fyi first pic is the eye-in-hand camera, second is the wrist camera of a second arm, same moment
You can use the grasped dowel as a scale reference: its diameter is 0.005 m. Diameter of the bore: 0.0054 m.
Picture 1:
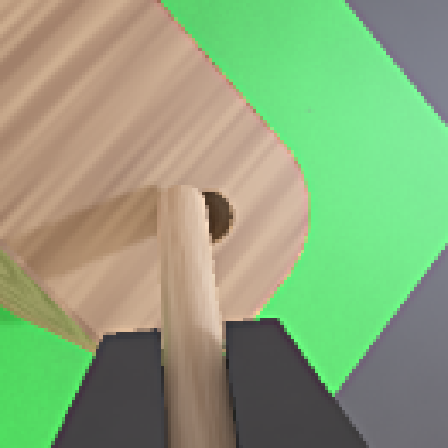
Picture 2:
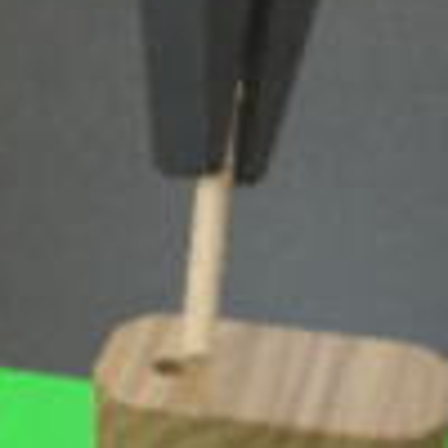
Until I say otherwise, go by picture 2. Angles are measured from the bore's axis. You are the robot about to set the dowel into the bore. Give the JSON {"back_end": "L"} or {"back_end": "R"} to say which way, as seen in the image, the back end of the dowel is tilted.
{"back_end": "R"}
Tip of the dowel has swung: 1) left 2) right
1
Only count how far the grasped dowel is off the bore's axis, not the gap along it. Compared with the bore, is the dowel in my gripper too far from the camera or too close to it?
It's too far from the camera.
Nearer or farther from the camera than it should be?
farther
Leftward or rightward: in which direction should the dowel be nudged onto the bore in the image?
Leftward
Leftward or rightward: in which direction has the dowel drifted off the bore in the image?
Rightward
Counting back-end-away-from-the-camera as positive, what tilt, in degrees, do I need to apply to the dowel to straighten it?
-31 degrees
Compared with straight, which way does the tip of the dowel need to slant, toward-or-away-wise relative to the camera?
Away from the camera
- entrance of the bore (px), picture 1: x=210, y=216
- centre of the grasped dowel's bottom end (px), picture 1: x=181, y=206
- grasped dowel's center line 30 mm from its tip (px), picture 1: x=195, y=381
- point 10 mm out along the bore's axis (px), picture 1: x=256, y=224
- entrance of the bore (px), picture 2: x=170, y=366
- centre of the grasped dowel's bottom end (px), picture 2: x=196, y=354
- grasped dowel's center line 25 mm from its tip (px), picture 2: x=212, y=199
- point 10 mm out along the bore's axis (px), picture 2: x=170, y=311
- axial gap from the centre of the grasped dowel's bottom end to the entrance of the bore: 1.7 mm
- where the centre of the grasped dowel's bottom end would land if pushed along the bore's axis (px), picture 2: x=196, y=363
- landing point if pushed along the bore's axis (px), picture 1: x=174, y=205
